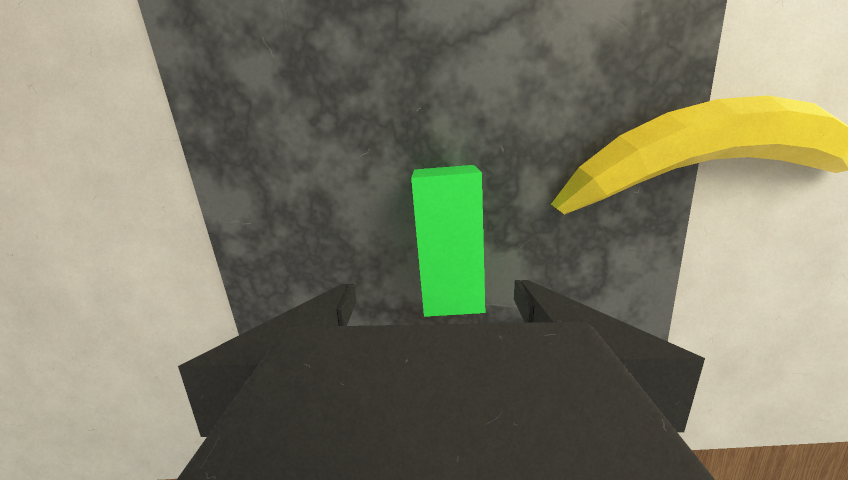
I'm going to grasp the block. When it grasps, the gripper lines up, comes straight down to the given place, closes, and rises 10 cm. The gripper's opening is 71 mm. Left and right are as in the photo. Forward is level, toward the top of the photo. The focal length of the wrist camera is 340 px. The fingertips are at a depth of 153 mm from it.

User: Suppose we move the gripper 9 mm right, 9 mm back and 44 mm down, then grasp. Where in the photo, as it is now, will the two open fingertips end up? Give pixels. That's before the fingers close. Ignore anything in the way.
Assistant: (387, 270) and (509, 268)

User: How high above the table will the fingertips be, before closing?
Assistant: 28 mm

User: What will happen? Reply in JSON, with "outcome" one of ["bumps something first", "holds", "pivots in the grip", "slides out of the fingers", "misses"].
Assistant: {"outcome": "holds"}

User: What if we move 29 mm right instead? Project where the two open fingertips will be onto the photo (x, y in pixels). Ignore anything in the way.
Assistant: (419, 293) and (578, 290)
